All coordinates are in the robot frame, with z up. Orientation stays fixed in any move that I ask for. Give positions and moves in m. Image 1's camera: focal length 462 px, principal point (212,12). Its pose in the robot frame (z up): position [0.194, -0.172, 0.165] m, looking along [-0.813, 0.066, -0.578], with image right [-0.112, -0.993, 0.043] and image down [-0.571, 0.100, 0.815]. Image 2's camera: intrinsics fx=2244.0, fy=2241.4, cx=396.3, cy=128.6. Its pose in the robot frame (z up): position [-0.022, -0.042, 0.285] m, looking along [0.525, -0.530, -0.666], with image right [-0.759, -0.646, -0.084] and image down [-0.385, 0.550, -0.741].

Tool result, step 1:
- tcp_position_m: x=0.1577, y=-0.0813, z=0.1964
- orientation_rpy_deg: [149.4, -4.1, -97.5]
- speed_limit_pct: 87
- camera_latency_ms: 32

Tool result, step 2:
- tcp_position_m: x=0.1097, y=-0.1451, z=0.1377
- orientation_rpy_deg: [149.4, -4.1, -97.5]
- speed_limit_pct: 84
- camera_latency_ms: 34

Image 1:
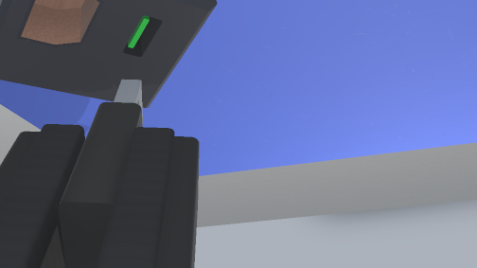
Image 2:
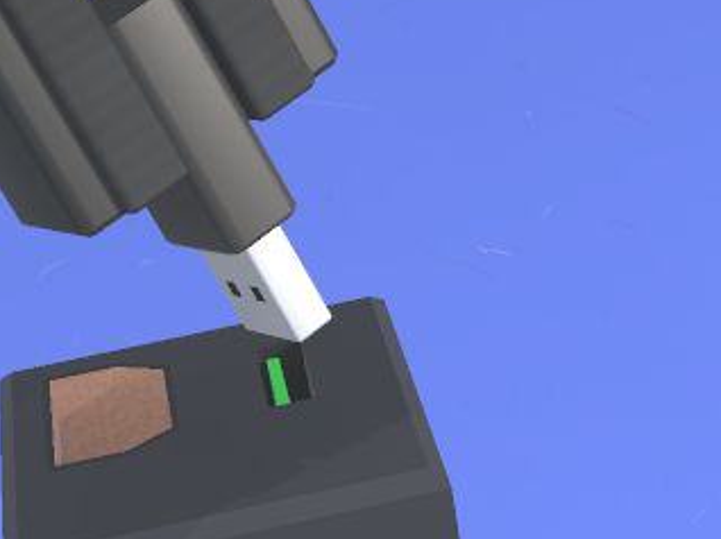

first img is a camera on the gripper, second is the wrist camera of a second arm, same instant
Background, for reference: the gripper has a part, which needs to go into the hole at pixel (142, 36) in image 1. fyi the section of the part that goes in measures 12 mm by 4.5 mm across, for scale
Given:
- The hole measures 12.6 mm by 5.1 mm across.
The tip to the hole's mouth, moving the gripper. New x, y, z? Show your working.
Now at x=0.1097, y=-0.1451, z=0.1377
Move by x=0.0055, y=-0.0030, z=-0.0137
x: 0.1097 + 0.0055 = 0.1152
y: -0.1451 - 0.0030 = -0.1481
z: 0.1377 - 0.0137 = 0.1240
Answer: x=0.1152, y=-0.1481, z=0.1240

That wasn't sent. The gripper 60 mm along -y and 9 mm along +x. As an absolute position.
x=0.1187, y=-0.2051, z=0.1377

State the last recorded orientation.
[149.4, -4.1, -97.5]
